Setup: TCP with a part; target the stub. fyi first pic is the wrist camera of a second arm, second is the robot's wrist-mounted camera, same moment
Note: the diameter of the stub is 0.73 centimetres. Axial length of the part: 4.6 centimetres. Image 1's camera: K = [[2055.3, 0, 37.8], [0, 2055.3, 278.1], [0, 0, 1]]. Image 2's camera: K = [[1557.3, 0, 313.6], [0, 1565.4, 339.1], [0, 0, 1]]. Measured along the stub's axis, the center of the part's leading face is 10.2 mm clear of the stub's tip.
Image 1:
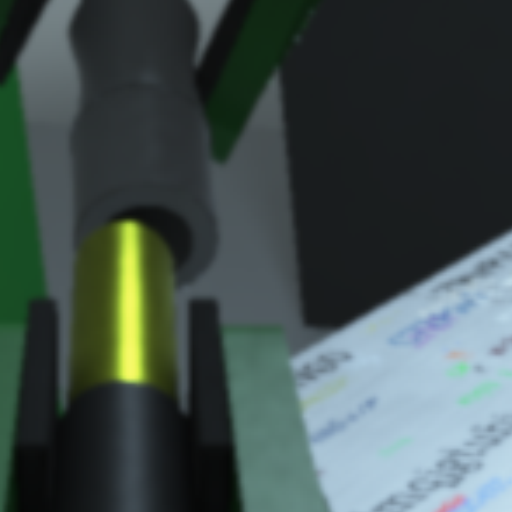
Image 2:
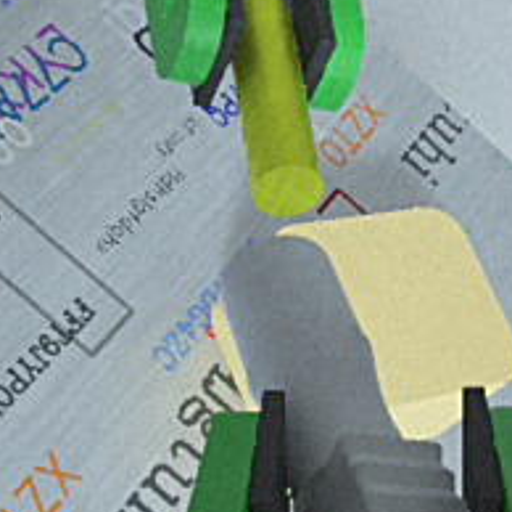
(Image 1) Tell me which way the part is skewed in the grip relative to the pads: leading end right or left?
right
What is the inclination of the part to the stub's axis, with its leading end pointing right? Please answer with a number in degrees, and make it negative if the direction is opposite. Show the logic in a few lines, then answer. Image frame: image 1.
Leading end at (146, 243)
30 mm back along its center line: (134, 38)
If it were straight, that would be at (142, 115)
The difference has a component of 6.7 px left
At about 11.07 px/mm, that's 6.7 / 11.07 = 0.6 mm
Its rear end leans asin(0.6 / 30) = 1° that way, so its leading end points right
Final answer: 1
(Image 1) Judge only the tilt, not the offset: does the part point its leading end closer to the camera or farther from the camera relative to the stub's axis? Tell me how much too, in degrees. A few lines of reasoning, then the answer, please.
Leading end at (146, 243)
30 mm back along its center line: (134, 38)
If it were straight, that would be at (142, 115)
The difference has a component of 80.2 px closer to the camera
At about 10.55 px/mm, that's 80.2 / 10.55 = 7.6 mm
Its rear end leans asin(7.6 / 30) = 15° that way, so its leading end points farther from the camera
Final answer: 15° farther
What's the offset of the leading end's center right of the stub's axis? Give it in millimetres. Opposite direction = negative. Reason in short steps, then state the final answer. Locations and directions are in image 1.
Leading end at (146, 243), stub at (123, 268)
Gap along the axis ≈ 10.2 mm
Pushed straight on, it lands at (147, 297)
Its miss has a component of 24.1 px right
Scale that way ≈ 13.66 px/mm
Offset = 24.1 / 13.66 = 1.8 mm
Final answer: 1.8
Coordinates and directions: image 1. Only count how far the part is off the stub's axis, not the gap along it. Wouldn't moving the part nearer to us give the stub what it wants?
Yes
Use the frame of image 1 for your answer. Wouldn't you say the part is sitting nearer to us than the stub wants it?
No
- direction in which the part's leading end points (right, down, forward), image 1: [-0.01, 0.62, -0.78]
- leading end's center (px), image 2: (275, 281)
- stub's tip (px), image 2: (287, 191)
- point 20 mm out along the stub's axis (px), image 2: (316, 350)
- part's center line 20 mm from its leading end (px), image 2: (329, 416)
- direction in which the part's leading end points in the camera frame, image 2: [-0.25, -0.61, 0.75]
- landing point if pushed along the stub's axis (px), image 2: (263, 203)
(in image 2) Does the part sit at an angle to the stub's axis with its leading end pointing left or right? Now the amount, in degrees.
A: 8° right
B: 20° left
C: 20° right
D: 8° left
D
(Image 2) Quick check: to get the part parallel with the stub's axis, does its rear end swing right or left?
left
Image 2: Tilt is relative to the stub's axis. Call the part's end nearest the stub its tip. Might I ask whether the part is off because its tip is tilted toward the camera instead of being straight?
No
